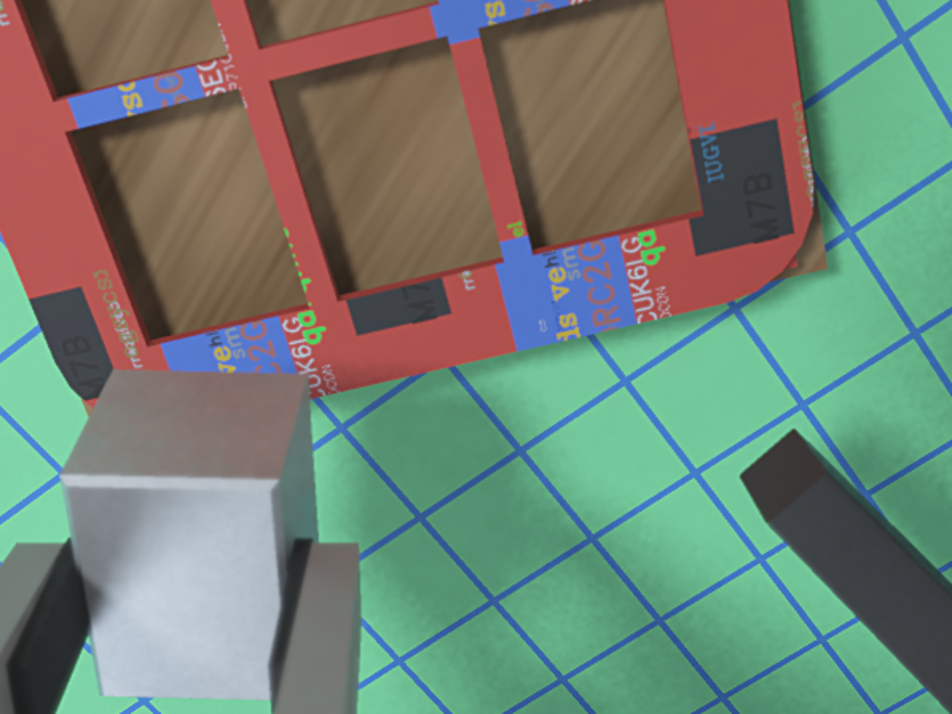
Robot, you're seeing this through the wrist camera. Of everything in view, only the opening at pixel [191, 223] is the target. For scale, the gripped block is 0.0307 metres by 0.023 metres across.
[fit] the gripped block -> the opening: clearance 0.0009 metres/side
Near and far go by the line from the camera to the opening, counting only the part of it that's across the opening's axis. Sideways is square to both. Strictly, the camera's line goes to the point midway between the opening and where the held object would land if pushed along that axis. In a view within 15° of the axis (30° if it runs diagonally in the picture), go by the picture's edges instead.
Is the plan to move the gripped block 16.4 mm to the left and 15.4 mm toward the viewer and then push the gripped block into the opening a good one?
Not yet. Tilt the gripped block's rear end 6 degrees toward the viewer, pivoting on its leading end. Roll it 14 degrees anticlockwise, as seen from its rear end. Then make that move, and guide it straight in.
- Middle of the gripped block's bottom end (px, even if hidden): [223, 476]
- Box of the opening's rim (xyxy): [64, 88, 310, 347]
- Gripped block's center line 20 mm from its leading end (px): [191, 573]
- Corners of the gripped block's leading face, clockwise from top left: [123, 372], [302, 376], [315, 572], [151, 568]
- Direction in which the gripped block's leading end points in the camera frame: [0.02, -0.54, 0.84]
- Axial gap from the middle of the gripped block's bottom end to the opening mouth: 36.5 mm
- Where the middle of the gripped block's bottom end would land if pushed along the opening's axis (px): [260, 361]
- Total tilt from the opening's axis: 6 degrees
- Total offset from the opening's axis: 22.5 mm
